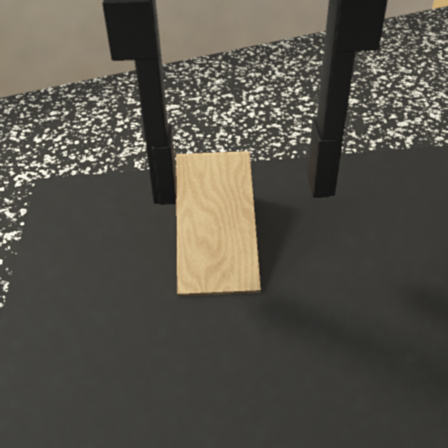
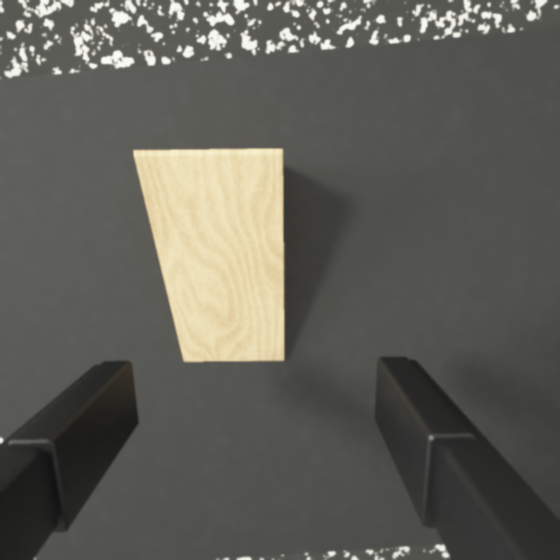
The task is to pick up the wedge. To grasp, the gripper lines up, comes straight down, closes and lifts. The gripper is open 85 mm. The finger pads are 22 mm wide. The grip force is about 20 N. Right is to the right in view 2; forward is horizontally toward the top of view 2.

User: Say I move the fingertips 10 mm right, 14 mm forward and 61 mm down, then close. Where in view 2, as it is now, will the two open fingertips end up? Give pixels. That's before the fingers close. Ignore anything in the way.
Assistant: [202, 307] and [364, 304]

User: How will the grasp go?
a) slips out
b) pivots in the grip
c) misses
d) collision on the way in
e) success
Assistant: d
